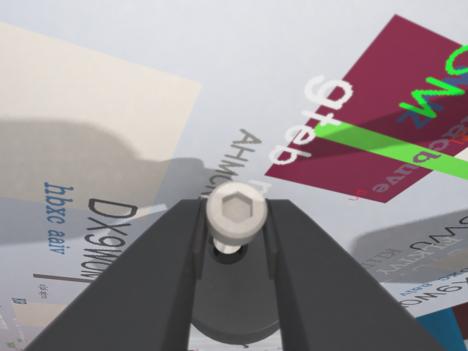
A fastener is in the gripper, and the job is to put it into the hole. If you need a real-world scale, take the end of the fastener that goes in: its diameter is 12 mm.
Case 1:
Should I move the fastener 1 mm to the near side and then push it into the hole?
Not yet. Tilt the fastener's back end 5° left and 11° to the far side, pivoting on its tip. Then make that move, and guide it straight in.

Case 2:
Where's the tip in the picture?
[227, 239]

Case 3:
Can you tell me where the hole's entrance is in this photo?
[227, 245]

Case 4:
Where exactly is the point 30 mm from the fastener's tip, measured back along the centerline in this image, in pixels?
[234, 216]

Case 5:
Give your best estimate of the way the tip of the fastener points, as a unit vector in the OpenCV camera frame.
[-0.09, 0.42, 0.90]

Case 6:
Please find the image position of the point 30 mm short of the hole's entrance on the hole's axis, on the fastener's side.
[225, 207]

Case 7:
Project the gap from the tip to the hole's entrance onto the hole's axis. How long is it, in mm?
2 mm

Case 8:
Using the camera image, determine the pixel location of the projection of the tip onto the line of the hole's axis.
[227, 242]

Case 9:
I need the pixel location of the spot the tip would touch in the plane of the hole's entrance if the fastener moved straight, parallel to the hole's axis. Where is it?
[228, 242]
